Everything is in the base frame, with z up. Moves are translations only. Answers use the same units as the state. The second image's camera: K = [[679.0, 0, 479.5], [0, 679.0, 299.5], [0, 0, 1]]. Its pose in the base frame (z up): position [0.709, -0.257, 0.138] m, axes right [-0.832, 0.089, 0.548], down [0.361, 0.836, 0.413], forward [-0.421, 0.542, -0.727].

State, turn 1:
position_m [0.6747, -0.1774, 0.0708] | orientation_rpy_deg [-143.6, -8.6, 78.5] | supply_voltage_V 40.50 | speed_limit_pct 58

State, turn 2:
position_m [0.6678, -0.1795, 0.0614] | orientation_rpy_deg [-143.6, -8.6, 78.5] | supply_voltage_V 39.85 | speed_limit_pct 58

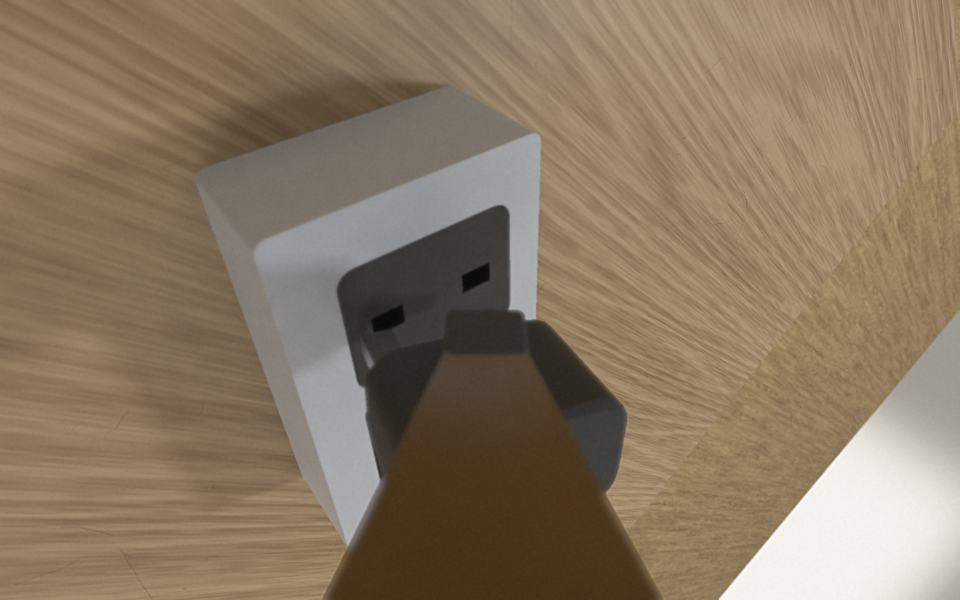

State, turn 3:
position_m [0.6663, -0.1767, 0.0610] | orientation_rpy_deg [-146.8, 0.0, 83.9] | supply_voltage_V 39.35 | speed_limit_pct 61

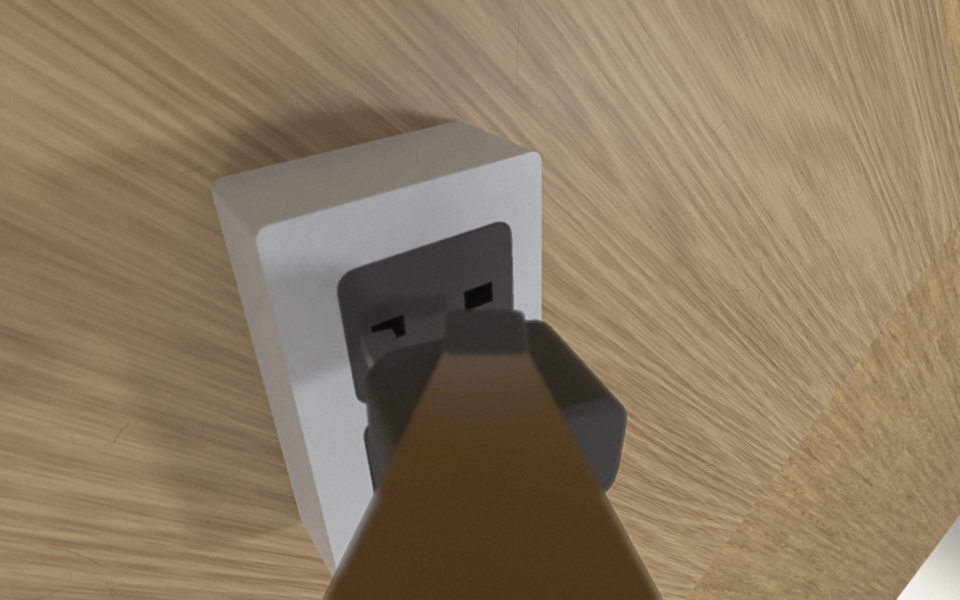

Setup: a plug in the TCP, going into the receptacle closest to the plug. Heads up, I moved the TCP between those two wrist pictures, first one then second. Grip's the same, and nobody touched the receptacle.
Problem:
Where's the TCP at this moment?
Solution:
[0.6663, -0.1767, 0.0610]
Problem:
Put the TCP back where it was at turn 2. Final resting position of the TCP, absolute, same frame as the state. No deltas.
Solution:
[0.6678, -0.1795, 0.0614]
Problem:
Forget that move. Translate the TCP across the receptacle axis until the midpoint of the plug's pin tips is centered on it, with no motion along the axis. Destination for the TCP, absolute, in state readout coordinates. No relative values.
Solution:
[0.6622, -0.1762, 0.0610]
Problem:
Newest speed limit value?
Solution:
61%
